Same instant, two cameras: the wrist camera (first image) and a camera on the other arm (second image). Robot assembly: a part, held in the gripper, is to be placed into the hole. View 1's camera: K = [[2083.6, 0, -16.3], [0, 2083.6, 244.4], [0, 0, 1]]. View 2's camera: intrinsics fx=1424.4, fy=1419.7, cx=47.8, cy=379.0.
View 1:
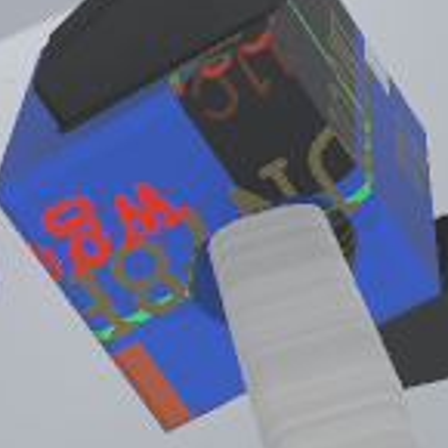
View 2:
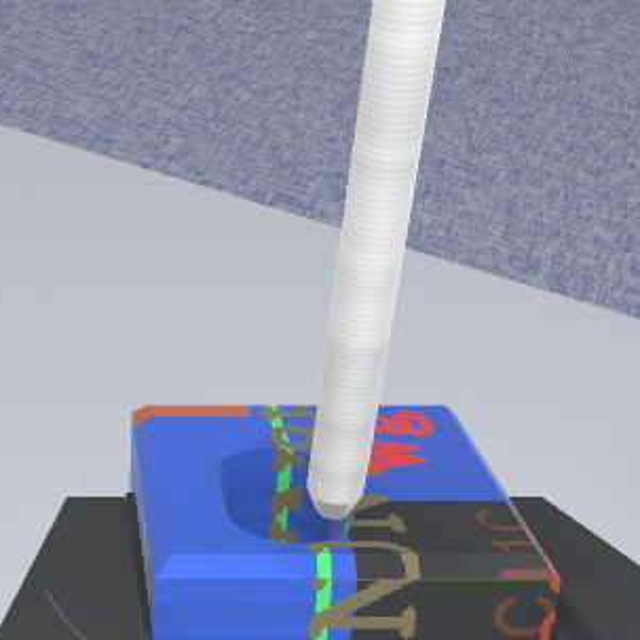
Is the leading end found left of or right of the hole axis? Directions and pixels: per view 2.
right
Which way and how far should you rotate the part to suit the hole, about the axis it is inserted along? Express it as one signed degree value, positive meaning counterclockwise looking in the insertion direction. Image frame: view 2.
+17°
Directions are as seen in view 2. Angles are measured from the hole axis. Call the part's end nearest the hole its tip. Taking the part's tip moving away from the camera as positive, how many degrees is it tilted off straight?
10°
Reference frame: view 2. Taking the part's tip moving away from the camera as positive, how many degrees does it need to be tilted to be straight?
-10°
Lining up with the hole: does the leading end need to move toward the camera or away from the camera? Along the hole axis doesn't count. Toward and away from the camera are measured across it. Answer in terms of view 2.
away
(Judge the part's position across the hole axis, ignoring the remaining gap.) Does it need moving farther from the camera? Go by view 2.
Yes.
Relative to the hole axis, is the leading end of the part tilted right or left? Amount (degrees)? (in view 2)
left, 3°
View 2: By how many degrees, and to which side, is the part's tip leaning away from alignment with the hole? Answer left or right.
3 degrees, left
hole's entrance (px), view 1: (270, 262)
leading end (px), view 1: (264, 225)
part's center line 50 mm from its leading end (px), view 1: (327, 403)
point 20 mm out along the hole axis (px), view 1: (265, 344)
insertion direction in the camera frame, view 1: [0.15, -0.44, 0.89]
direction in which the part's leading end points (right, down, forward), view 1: [0.01, -0.34, 0.94]
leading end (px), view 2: (335, 494)
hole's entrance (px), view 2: (283, 492)
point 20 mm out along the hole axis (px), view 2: (297, 310)
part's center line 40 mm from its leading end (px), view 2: (391, 127)
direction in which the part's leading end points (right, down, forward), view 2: [-0.01, 0.84, 0.55]
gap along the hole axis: 0.9 mm
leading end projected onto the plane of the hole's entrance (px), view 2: (334, 502)
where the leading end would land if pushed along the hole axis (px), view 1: (264, 221)
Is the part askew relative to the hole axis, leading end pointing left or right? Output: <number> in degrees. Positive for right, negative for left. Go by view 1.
-8
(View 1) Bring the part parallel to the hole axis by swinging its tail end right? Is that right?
no
